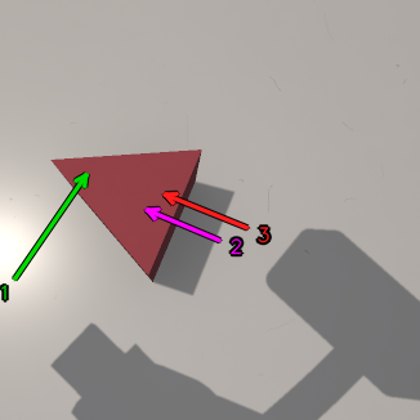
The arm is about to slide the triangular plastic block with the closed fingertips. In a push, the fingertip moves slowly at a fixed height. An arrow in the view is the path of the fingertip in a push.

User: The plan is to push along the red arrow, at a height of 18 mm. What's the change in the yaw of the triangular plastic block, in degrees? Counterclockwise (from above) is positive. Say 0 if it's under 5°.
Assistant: 23
